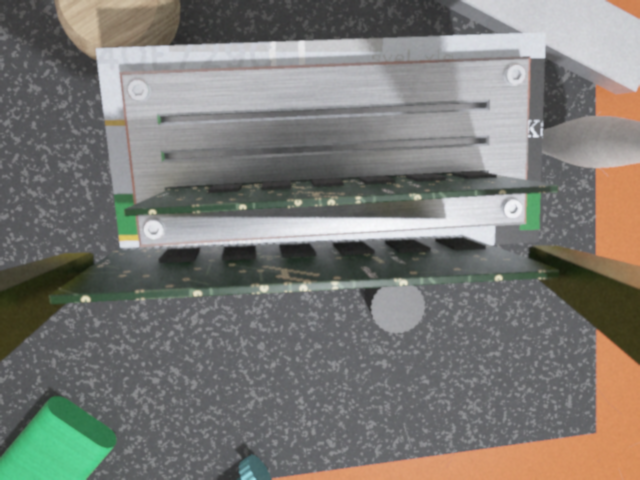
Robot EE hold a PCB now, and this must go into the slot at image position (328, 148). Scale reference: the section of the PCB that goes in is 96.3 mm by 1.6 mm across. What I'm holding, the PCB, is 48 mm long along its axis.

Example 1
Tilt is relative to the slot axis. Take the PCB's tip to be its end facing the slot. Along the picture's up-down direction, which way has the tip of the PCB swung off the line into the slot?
Downward
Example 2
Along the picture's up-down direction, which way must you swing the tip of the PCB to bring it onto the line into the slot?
Upward
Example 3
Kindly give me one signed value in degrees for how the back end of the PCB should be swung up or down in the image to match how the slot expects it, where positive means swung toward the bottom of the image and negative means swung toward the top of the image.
+2°
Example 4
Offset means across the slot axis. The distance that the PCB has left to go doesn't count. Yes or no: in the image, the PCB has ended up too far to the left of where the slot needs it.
Yes
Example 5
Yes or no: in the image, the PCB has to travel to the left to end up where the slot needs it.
No
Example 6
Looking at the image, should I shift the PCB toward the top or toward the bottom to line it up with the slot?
Shift it toward the top of the image.
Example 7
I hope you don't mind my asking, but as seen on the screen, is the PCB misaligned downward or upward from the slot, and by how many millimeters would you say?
Downward, 26 mm
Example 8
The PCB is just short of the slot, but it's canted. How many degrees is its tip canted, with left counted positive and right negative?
+4°
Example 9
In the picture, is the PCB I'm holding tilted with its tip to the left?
Yes
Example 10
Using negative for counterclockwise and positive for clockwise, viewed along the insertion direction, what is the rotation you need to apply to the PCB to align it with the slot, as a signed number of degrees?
-2°
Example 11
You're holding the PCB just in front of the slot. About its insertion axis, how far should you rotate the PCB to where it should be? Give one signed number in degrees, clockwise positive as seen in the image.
-2°
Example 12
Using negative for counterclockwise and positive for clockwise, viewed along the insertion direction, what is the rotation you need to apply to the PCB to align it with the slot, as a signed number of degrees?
-2°
